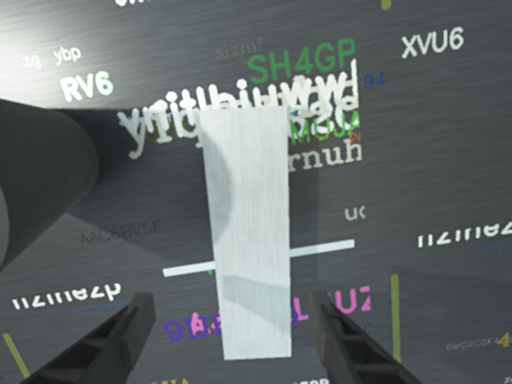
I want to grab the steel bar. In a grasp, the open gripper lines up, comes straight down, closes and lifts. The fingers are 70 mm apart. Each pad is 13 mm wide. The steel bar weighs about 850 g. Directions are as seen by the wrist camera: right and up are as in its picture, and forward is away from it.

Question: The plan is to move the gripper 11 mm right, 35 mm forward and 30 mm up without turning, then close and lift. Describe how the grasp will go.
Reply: It's held firmly, and lifts cleanly.

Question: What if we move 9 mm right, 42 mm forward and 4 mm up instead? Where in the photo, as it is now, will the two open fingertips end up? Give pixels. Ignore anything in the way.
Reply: (194, 272) and (310, 270)

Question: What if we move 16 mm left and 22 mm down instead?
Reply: (118, 356) and (272, 353)

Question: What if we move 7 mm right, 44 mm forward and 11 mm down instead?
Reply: (192, 294) and (306, 293)
